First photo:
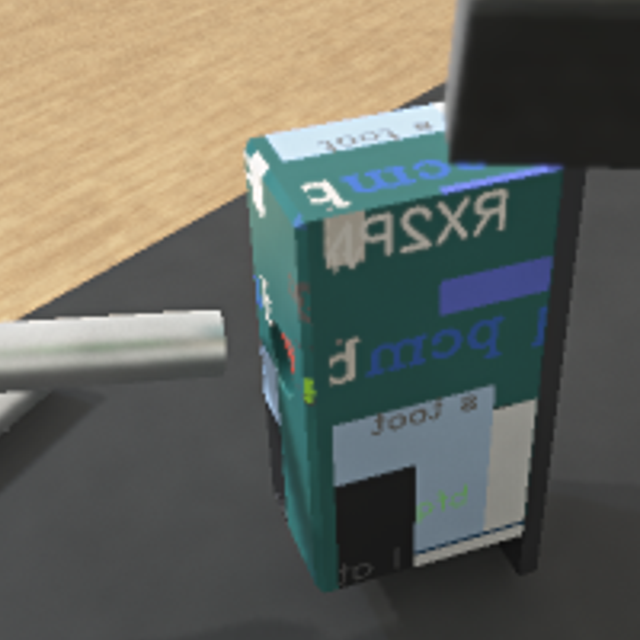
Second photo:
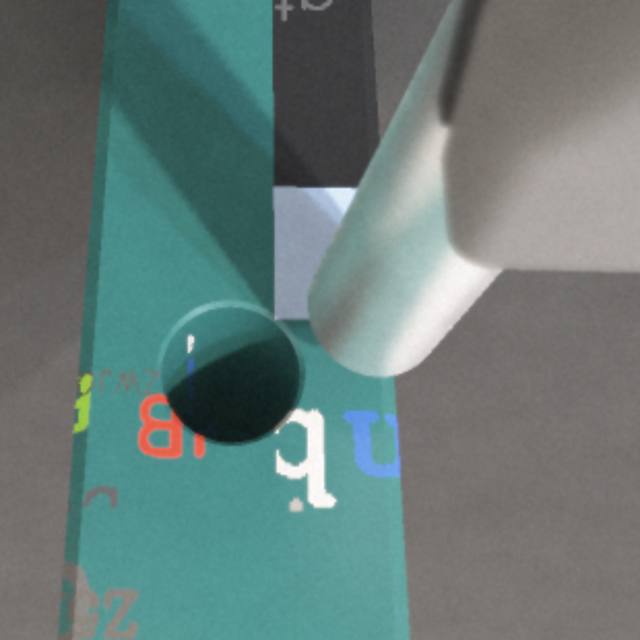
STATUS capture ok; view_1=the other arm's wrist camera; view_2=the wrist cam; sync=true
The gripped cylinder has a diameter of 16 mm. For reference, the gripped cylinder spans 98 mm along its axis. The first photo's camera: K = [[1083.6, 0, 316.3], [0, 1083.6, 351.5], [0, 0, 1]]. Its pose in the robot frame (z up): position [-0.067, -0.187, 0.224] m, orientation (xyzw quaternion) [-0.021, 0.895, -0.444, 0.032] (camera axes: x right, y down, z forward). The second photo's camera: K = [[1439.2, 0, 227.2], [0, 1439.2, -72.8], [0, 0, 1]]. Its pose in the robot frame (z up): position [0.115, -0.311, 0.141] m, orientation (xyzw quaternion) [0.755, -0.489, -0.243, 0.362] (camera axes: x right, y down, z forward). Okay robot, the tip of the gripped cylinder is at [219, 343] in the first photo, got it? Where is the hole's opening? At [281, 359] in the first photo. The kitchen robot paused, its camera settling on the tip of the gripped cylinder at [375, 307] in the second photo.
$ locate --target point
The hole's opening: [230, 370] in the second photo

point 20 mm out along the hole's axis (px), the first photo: [195, 380]
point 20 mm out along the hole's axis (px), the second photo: [234, 301]
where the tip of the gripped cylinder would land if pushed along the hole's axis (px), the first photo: [261, 333]
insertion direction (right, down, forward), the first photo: [0.94, -0.23, 0.24]
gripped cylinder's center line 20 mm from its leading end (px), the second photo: [410, 254]
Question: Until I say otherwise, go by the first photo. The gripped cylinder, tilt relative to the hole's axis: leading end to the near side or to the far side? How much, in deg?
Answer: 1 deg to the far side
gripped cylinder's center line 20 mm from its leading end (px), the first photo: [134, 348]
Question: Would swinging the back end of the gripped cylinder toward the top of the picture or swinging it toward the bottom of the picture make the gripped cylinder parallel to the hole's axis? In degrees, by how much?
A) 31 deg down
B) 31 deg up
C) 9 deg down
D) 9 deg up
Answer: C
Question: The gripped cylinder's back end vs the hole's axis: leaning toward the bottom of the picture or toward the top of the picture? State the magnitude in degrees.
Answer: 9 deg up
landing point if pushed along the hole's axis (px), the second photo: [366, 341]
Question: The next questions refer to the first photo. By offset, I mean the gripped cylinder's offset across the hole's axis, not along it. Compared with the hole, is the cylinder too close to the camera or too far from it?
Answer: Too far
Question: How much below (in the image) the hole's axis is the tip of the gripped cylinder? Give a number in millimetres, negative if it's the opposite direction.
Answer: -7.0
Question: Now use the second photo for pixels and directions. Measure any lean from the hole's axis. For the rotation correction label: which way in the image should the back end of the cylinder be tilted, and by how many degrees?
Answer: Left, 6°
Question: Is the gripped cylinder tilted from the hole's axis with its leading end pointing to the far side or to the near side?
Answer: far side
